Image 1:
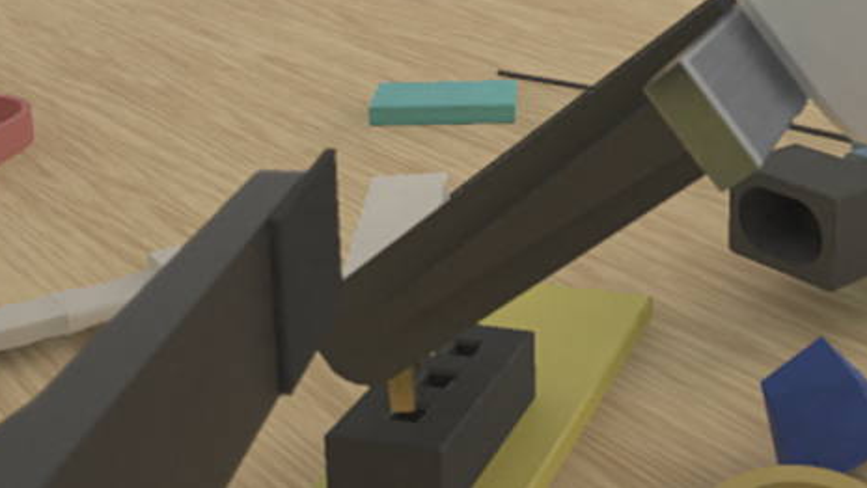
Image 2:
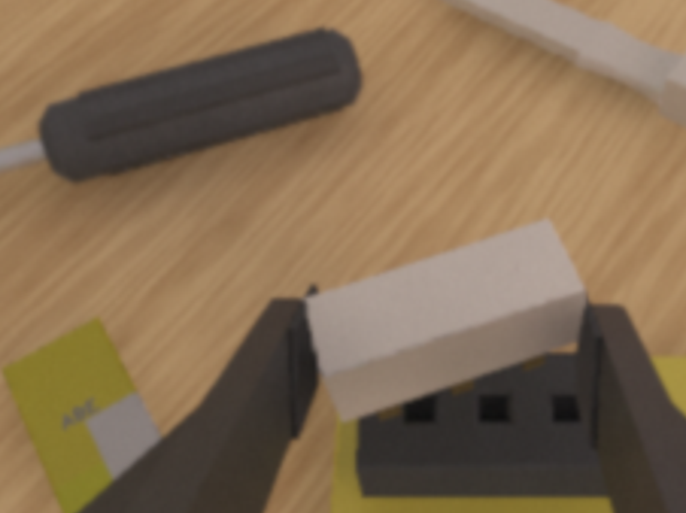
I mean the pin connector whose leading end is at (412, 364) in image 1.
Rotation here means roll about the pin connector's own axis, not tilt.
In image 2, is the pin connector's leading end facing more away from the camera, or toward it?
away

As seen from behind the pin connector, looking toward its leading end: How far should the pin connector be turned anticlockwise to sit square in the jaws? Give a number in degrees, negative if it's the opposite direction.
-19.5

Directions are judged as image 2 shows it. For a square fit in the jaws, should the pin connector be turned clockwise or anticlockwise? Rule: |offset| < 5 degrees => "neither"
clockwise
